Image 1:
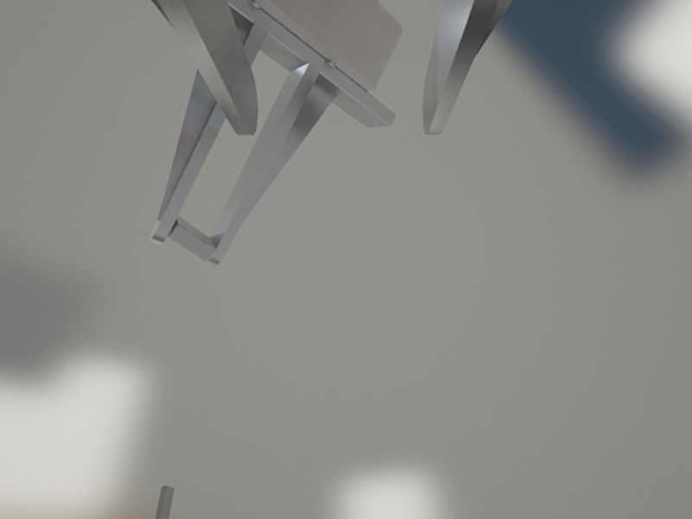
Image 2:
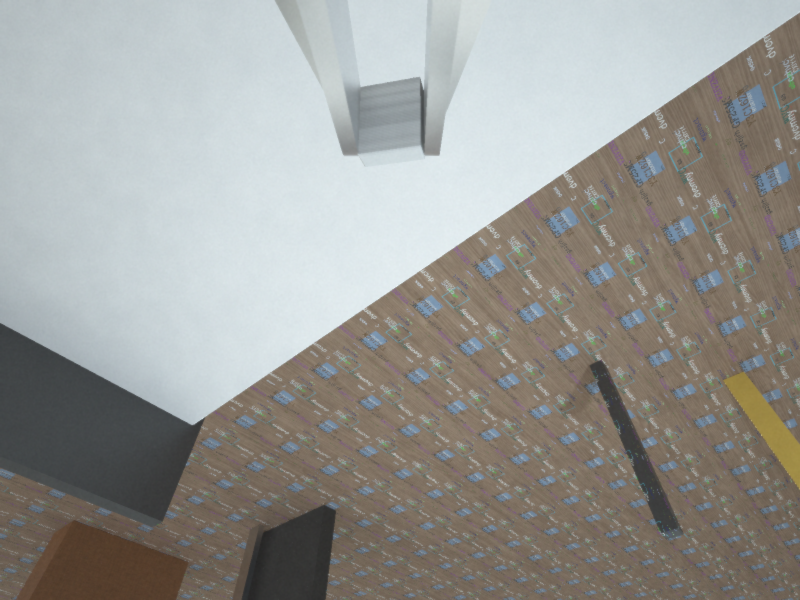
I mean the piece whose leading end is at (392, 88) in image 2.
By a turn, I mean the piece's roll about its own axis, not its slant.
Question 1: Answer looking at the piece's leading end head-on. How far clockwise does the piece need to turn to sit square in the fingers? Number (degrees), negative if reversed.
-12.4
